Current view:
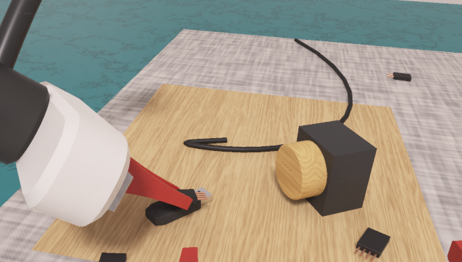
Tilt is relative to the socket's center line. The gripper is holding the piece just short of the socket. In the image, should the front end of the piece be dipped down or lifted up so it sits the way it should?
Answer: up

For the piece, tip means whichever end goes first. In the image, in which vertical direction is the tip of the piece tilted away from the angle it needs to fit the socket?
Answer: Down

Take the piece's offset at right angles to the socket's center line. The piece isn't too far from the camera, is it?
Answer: Yes, it is.

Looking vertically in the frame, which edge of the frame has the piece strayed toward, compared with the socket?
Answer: The bottom edge

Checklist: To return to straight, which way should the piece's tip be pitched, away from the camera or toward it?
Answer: The tip should be pitched 6° away from the camera.
